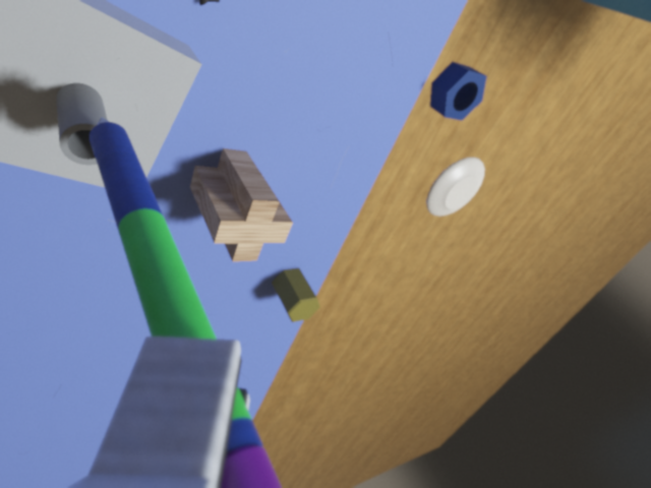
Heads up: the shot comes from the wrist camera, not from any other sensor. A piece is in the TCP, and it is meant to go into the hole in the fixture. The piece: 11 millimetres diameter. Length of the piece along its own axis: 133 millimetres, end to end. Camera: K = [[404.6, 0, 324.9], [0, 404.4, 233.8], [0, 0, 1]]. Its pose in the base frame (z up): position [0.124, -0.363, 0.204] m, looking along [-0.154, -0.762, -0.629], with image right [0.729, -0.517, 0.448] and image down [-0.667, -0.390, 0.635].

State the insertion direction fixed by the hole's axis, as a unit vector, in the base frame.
[0.00, 0.00, -1.00]
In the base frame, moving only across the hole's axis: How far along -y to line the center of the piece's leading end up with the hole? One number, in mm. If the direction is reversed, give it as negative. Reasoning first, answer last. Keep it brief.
Move right ≈ -5.9 mm, along [0.68, -0.74, 0.00]
Move farther from the camera ≈ 10.6 mm, along [-0.74, -0.68, 0.00]
y: -5.9 × -0.74 + 10.6 × -0.68 = -2.8 mm
Answer: 2.8
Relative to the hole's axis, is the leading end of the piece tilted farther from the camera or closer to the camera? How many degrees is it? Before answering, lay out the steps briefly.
If it were straight, the piece would be seen about 26° from end-on
It's seen about 27° from end-on
Its tail end leans 27 - 26 = 1° farther from the camera, so its leading end points closer to the camera
Answer: closer, 1 degree
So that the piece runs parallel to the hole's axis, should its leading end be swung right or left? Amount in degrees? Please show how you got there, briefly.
Leading end at (102, 118)
50 mm back along its center line: (134, 205)
If it were straight, that would be at (121, 207)
The difference has a component of 13.0 px right
At about 4.25 px/mm, that's 13.0 / 4.25 = 3.1 mm
Its tail end leans asin(3.1 / 50) = 4° that way, so its leading end points left
Answer: right, 4 degrees
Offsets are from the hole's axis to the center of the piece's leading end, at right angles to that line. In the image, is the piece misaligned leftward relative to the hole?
No
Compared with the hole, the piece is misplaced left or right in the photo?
Right
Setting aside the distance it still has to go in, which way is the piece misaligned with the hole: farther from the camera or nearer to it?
Nearer
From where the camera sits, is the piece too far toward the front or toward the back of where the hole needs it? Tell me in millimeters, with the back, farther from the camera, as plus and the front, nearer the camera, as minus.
-10.6 mm
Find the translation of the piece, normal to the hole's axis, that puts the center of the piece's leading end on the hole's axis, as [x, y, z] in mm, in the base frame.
[-11.8, -2.8, 0.0]
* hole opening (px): (87, 144)
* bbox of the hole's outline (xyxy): [67, 129, 105, 159]
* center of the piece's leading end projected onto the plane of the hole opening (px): (101, 116)
